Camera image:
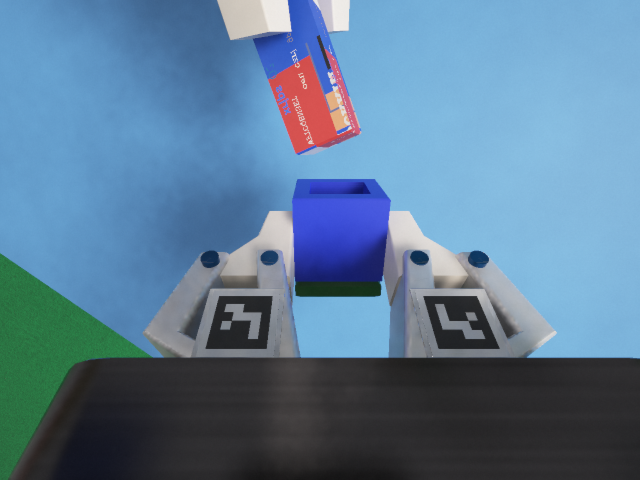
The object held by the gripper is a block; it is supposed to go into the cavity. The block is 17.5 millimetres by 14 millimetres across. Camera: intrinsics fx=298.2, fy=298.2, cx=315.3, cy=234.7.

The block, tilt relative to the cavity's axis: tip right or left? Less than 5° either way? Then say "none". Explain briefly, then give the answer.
Tip at [330, 144]
30 mm back along its center line: [294, 42]
If it were straight, that would be at [332, 23]
The difference has a component of 40.5 px left
At about 3.69 px/mm, that's 40.5 / 3.69 = 11.0 mm
Its tail end leans asin(11.0 / 30) = 22° that way, so its tip points right
Answer: right

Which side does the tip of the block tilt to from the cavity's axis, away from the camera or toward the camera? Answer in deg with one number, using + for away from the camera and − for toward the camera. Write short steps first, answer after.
If it were straight, the block would be seen about 83° from end-on
It's seen about 97° from end-on
Its tail end leans 97 - 83 = 14° away from the camera, so its tip points toward the camera
Answer: -14

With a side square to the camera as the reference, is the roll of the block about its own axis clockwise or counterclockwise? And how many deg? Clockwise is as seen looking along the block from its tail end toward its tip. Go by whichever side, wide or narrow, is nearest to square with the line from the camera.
clockwise, 15°

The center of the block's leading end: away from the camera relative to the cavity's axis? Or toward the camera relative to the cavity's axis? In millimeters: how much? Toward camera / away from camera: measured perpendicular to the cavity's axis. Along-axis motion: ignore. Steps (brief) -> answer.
Tip at [330, 144], cavity at [338, 187]
Gap along the axis ≈ 13.2 mm
Pushed straight in, it lands at [329, 187]
Its miss has a component of 0.2 px toward the camera
Scale that way ≈ 0.84 px/mm
Offset = 0.2 / 0.84 = 0.2 mm
Answer: toward, 0.2 mm

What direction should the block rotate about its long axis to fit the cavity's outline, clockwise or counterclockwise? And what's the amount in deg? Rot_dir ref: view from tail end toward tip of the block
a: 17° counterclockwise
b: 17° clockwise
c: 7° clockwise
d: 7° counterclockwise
a
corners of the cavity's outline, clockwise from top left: [310, 181], [363, 181], [371, 194], [309, 194]
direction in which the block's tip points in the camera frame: [0.35, 0.93, 0.14]
